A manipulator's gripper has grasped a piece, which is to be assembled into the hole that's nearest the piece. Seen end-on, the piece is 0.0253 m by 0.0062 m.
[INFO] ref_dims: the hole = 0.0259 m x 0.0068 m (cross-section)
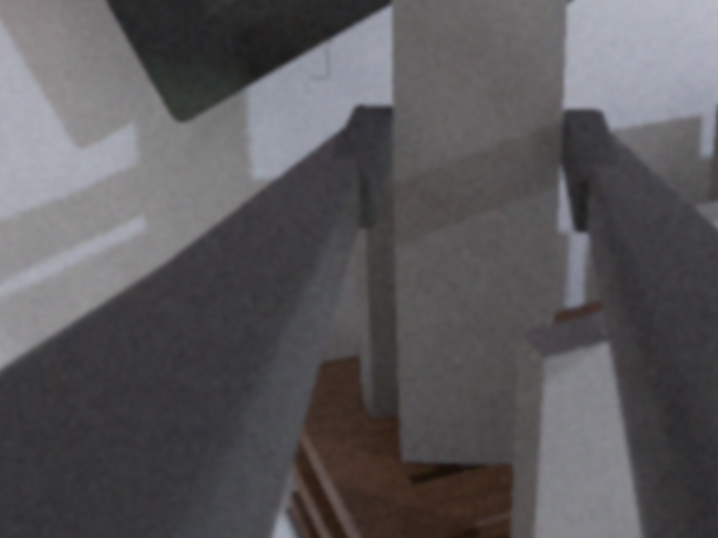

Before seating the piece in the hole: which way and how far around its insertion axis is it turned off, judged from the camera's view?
clockwise 26.1°

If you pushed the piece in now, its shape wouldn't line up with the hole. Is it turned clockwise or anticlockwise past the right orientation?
It's turned clockwise past it.

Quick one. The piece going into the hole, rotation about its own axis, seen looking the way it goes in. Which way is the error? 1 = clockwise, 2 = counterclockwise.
1
